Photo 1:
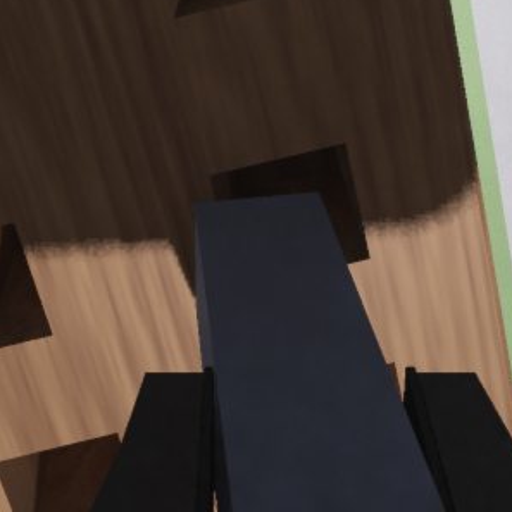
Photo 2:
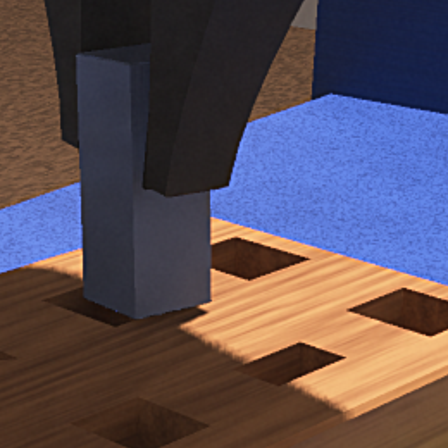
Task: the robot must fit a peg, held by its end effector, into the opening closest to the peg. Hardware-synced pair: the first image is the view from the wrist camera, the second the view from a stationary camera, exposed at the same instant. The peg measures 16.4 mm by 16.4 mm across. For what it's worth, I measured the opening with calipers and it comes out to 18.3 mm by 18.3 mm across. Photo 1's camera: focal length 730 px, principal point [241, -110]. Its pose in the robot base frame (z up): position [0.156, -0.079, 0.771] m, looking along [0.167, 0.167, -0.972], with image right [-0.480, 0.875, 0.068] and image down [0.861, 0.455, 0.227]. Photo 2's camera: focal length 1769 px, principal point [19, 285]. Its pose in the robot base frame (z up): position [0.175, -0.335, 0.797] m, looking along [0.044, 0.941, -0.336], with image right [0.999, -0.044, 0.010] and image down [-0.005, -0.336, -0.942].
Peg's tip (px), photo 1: [256, 250]
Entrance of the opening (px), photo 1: [291, 218]
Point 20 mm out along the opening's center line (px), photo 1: [316, 342]
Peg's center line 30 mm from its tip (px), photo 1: [308, 471]
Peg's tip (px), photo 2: [147, 301]
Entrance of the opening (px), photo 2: [113, 301]
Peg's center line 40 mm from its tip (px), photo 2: [142, 80]
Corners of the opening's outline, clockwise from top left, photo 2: [41, 300], [111, 277], [185, 302], [115, 327]
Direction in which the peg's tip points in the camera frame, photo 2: [0.04, 0.96, 0.28]
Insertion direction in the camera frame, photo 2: [-0.01, 0.94, 0.34]
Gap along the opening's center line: 0.8 mm
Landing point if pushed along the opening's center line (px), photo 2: [146, 305]
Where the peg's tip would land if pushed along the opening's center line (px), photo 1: [256, 246]
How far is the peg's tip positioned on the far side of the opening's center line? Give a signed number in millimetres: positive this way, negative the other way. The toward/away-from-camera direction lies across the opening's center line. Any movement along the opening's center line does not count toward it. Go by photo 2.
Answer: -1.5
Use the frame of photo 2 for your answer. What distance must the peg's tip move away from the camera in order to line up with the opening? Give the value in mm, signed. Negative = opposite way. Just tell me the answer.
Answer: 1.5
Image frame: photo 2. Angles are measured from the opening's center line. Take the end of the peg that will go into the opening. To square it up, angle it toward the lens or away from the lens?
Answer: Away from the lens
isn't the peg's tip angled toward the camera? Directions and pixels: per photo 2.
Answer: yes
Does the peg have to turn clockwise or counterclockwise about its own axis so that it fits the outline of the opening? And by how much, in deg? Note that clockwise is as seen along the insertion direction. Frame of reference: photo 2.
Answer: Counterclockwise, 13 degrees
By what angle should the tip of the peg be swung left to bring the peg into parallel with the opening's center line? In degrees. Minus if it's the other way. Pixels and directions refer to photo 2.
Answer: 3
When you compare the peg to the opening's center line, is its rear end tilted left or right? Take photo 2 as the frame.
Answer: Left
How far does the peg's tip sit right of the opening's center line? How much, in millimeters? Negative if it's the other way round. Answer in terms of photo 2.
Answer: 6.1
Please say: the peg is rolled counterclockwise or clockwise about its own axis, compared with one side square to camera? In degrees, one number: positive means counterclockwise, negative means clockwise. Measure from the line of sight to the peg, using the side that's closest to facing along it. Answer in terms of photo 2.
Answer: 35
